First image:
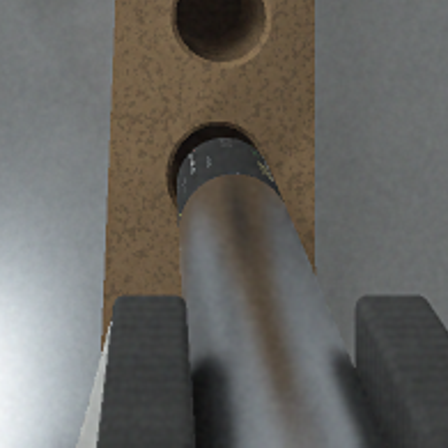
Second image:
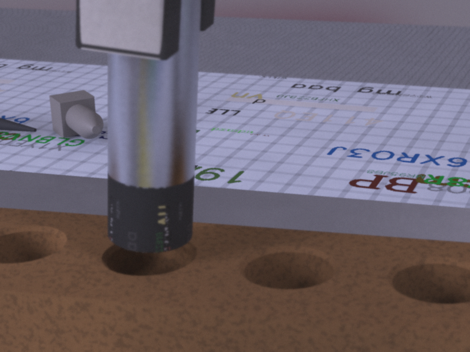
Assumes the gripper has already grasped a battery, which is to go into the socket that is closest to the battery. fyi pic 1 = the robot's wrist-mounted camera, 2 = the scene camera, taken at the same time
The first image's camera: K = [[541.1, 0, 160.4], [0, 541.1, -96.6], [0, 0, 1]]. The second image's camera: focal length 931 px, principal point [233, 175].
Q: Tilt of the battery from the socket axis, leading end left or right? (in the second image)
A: left
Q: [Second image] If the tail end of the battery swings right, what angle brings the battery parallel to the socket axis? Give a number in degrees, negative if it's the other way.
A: -5
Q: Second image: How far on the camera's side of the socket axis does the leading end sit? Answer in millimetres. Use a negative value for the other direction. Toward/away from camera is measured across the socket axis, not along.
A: -1
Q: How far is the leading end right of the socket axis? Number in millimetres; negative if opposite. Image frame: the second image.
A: 1
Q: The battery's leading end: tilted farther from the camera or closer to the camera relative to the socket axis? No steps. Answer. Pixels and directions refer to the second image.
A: farther
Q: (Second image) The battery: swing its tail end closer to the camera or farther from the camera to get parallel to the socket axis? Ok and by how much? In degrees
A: 2 deg farther
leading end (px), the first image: [224, 185]
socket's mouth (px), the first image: [218, 175]
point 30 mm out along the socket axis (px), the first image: [236, 242]
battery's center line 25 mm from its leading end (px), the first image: [241, 257]
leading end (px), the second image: [150, 234]
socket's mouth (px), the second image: [149, 254]
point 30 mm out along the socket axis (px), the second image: [140, 140]
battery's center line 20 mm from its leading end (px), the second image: [151, 160]
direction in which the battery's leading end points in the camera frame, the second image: [-0.05, 0.93, 0.37]
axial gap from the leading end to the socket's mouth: 5 mm
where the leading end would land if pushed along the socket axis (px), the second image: [151, 253]
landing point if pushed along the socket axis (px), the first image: [222, 177]
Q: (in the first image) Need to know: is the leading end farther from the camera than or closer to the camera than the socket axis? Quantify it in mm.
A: 0 mm
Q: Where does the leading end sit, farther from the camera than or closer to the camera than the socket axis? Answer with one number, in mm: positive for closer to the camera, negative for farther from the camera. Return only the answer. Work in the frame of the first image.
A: 0
